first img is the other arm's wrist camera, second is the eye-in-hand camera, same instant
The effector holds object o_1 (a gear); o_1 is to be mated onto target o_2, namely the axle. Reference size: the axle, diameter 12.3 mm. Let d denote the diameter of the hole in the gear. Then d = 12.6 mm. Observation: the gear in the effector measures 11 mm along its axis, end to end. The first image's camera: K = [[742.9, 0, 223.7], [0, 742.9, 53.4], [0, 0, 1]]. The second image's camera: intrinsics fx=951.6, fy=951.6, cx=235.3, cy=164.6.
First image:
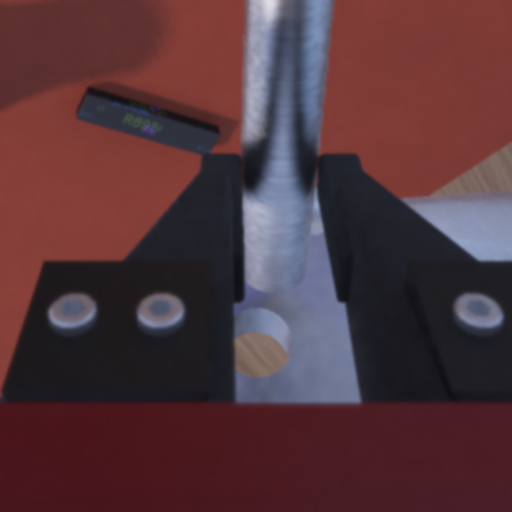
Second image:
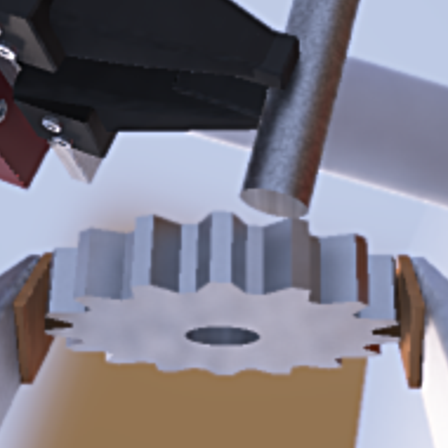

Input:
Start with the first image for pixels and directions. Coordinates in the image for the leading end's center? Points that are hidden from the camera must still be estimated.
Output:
(256,341)
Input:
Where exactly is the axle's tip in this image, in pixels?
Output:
(272,264)
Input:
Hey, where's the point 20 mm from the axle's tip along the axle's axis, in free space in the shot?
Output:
(267,337)
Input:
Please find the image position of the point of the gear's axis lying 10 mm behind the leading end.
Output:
(255,363)
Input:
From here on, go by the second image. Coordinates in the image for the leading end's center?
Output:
(224,275)
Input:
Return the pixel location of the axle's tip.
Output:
(273,203)
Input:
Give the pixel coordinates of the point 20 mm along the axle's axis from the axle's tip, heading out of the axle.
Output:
(245,314)
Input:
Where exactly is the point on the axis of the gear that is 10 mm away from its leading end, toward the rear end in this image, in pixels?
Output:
(222,333)
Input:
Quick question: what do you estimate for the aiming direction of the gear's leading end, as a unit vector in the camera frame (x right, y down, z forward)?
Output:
[0.02, -0.91, 0.42]
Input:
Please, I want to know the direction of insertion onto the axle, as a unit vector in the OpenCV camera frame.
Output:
[0.25, -0.90, 0.37]
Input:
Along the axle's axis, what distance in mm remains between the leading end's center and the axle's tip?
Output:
13.7 mm
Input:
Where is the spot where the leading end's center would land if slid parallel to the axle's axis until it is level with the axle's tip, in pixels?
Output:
(244,202)
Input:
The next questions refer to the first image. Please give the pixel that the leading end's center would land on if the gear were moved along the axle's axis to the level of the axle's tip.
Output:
(259,290)
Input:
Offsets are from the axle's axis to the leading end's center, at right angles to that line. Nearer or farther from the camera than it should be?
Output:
nearer
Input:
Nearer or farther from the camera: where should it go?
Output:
farther
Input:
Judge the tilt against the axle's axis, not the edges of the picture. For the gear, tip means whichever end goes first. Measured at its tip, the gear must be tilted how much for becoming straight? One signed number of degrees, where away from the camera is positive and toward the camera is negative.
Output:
+13°
